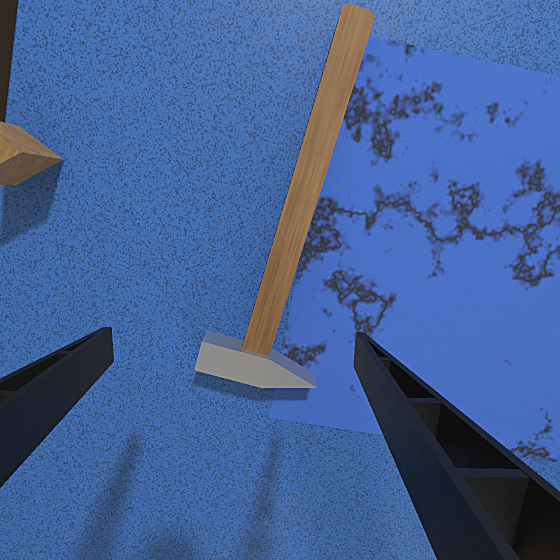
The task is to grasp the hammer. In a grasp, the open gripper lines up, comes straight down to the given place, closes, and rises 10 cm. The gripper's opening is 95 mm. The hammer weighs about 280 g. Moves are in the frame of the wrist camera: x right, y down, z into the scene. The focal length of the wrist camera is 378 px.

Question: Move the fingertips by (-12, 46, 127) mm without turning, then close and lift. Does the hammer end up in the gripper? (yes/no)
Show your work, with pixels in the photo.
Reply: Open fingertips: (174, 378) and (304, 380)
Their height above the table: 5 mm
Way in: a finger hits the hammer at (306, 382).
Answer: no
